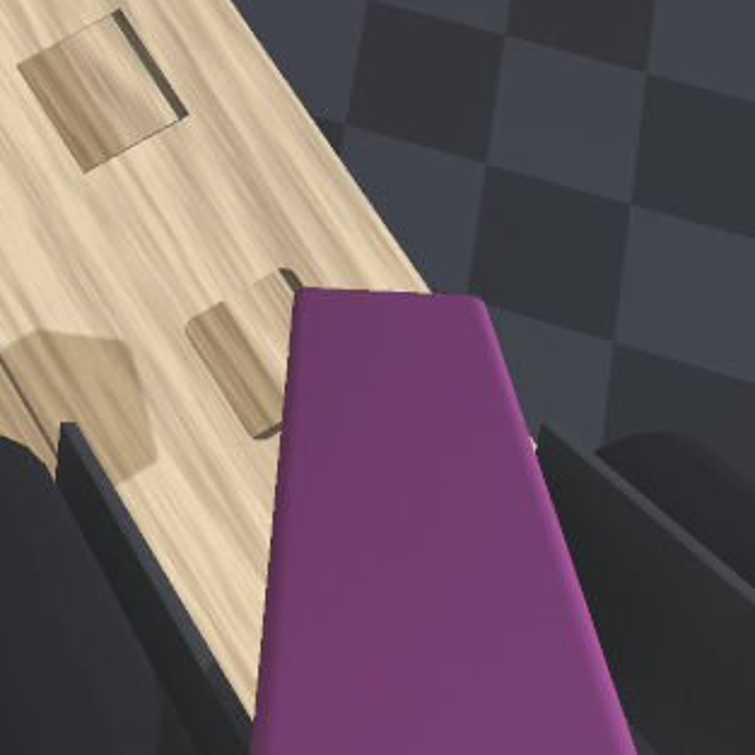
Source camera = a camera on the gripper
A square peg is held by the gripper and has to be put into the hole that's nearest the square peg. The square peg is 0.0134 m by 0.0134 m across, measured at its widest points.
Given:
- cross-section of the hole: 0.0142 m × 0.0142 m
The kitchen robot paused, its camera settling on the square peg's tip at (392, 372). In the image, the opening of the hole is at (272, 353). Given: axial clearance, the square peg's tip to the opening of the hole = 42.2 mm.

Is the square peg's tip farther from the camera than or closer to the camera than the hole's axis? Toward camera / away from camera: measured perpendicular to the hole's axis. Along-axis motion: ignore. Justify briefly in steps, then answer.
Leading end at (392, 372), hole at (272, 353)
Gap along the axis ≈ 42.2 mm
Pushed straight in, it lands at (202, 354)
Its miss has a component of 70.6 px closer to the camera
Scale that way ≈ 9.44 px/mm
Offset = 70.6 / 9.44 = 7.5 mm
=> closer
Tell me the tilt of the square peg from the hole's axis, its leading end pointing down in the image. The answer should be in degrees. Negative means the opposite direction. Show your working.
Leading end at (392, 372)
30 mm back along its center line: (410, 536)
If it were straight, that would be at (645, 396)
The difference has a component of 167.6 px down in the image
At about 17.81 px/mm, that's 167.6 / 17.81 = 9.4 mm
Its back end leans asin(9.4 / 30) = 18° that way, so its leading end points up in the image
=> -18
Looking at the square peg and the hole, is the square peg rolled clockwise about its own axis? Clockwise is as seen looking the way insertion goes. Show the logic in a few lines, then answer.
Across its leading end, its midline runs from (304, 365) to (485, 379)
Matched to the hole, that would run from (316, 401) to (471, 341)
So it's rolled about 28° clockwise
=> yes
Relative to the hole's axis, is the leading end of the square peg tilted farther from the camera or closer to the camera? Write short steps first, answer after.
Leading end at (392, 372)
30 mm back along its center line: (410, 536)
If it were straight, that would be at (645, 396)
The difference has a component of 209.1 px closer to the camera
At about 17.66 px/mm, that's 209.1 / 17.66 = 11.8 mm
Its back end leans asin(11.8 / 30) = 23° that way, so its leading end points farther from the camera
=> farther
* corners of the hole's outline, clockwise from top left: (179, 325), (288, 263), (366, 381), (255, 446)
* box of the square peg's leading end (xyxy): [298, 290, 491, 458]
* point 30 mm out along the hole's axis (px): (411, 364)
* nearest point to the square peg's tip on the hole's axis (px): (489, 371)
